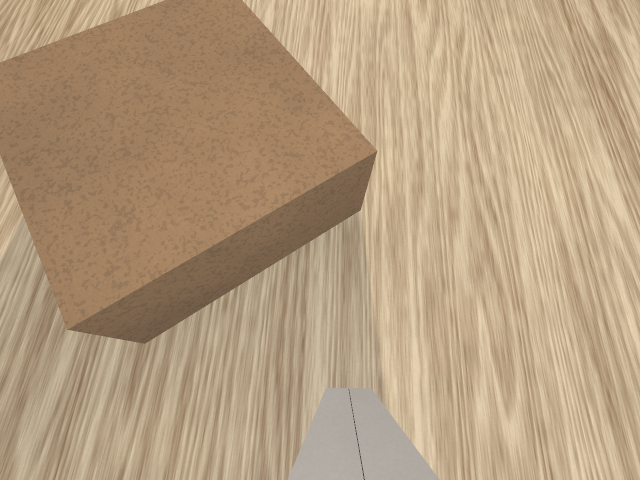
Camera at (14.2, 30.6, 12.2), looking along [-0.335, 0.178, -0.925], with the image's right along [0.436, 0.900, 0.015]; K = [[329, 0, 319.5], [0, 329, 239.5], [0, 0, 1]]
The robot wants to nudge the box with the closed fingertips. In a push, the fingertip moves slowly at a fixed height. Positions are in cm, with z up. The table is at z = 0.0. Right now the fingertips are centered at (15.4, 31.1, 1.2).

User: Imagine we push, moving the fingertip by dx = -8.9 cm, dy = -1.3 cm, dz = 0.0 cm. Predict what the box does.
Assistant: It slides along with almost no turn.

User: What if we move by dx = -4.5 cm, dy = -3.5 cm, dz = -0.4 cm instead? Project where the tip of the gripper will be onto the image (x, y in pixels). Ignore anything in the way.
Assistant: (193, 319)

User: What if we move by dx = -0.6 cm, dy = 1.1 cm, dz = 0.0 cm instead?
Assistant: (368, 367)
